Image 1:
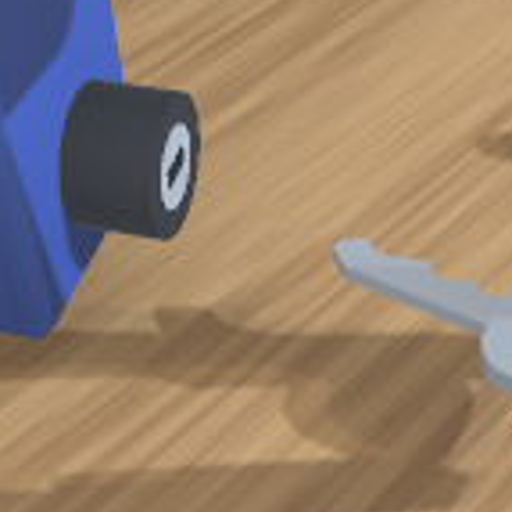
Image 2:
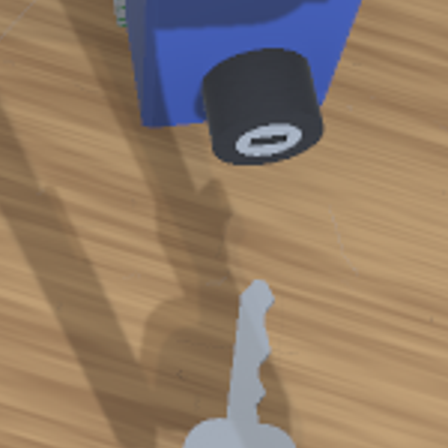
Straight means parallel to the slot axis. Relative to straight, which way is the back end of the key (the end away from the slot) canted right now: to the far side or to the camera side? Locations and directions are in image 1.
Camera side
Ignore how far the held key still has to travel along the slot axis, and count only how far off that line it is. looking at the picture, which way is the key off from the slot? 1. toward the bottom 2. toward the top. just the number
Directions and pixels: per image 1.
1
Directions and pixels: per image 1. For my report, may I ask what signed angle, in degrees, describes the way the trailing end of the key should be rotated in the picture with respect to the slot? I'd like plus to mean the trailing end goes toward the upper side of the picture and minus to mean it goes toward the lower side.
+12°
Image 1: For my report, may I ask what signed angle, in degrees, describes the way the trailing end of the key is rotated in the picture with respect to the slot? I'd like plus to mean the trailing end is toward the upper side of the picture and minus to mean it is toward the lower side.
-12°
